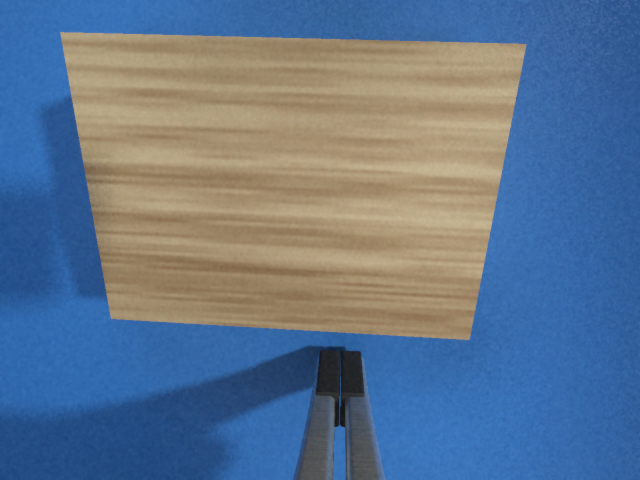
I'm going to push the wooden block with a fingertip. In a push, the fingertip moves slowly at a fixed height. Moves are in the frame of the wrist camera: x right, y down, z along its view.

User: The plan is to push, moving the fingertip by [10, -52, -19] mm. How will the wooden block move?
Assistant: It slides, and turns counterclockwise by about 20° (seen from above).

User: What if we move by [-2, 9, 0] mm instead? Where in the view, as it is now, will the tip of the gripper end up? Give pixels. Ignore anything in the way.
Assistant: [333, 391]
